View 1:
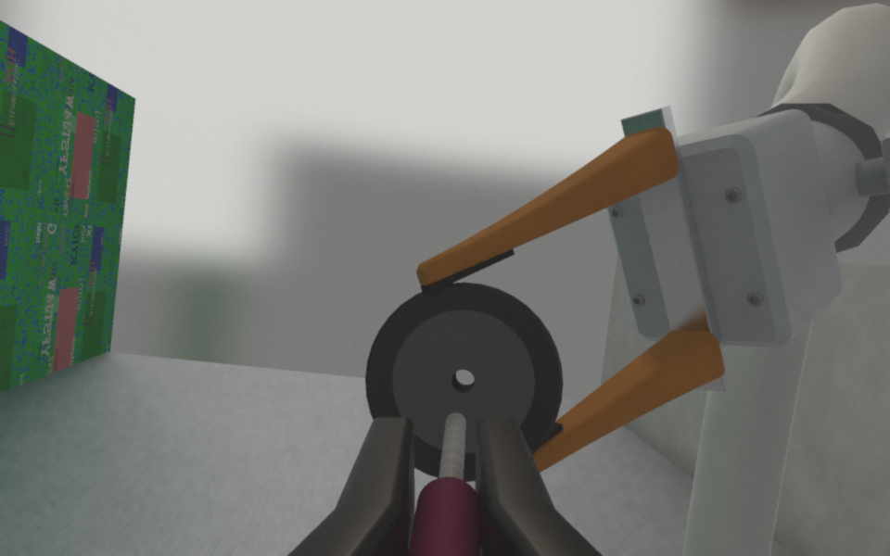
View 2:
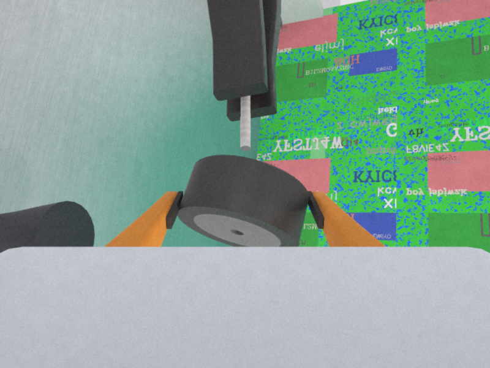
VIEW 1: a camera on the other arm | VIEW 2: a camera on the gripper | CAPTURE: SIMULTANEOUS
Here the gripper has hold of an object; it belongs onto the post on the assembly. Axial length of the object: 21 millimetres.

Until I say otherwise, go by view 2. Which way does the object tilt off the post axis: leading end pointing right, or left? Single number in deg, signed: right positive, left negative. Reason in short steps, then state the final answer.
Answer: Leading end at (251, 183)
20 mm back along its center line: (237, 231)
If it were straight, that would be at (251, 231)
The difference has a component of 14.2 px left
At about 2.67 px/mm, that's 14.2 / 2.67 = 5.3 mm
Its back end leans asin(5.3 / 20) = 15° that way, so its leading end points right
So: +15
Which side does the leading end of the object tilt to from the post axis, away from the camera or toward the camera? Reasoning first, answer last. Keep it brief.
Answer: Leading end at (251, 183)
20 mm back along its center line: (237, 231)
If it were straight, that would be at (251, 231)
The difference has a component of 1.0 px away from the camera
At about 0.91 px/mm, that's 1.0 / 0.91 = 1.1 mm
Its back end leans asin(1.1 / 20) = 3° that way, so its leading end points toward the camera
So: Toward
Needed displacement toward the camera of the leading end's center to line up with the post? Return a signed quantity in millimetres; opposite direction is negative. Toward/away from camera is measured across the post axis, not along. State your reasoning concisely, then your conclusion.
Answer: View 2: leading end at (251, 183), post at (245, 148)
View 1: leading end at (462, 381), post at (455, 422)
Let g be the gap along the axis, d the offset away from view 2's camera, and s the offset to the right in view 2
s ≈ 2.2 mm
In view 2 it looks 13.8 mm out along the axis: 0.86 g + 0.51 d = 13.8
In view 1 it looks 0.8 mm across the axis (right is positive): -0.94 d - 0.35 s = 0.8
Solving: g = 17.0 mm, d = -1.7 mm
So: -1.7
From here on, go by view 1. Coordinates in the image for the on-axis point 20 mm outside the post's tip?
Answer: (458, 387)
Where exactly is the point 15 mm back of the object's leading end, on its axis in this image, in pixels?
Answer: (465, 376)
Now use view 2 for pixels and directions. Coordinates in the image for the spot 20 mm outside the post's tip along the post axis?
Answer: (245, 192)
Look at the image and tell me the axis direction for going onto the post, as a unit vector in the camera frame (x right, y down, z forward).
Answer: [0.00, -0.90, 0.44]
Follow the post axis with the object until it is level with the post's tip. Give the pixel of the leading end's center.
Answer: (250, 146)
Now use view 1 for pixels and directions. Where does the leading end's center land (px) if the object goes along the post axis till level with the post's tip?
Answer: (460, 410)
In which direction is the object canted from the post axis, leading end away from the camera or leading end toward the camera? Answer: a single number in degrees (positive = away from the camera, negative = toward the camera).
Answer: -16
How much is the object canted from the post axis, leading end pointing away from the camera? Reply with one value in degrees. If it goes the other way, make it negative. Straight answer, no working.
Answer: -16
